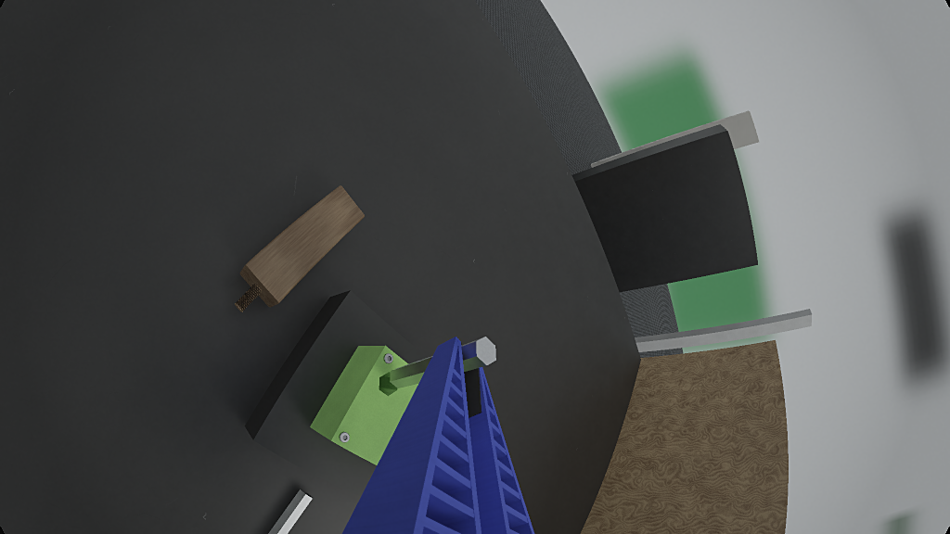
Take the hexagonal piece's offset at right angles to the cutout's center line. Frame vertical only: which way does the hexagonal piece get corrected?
Toward the bottom

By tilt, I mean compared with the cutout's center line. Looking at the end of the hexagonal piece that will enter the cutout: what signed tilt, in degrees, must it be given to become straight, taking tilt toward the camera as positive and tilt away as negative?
5°

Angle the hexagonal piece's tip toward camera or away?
toward

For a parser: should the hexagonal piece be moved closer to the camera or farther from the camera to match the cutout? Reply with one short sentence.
It should be moved closer to the camera.

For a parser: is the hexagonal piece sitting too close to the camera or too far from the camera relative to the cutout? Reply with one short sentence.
It is too far from the camera.

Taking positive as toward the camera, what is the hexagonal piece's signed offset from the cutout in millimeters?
-1.7 mm

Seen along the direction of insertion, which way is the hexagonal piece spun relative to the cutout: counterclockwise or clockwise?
It's spun clockwise.

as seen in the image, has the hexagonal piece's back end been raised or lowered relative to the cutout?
it's been raised.

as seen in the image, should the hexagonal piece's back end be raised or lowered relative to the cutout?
it should be lowered.
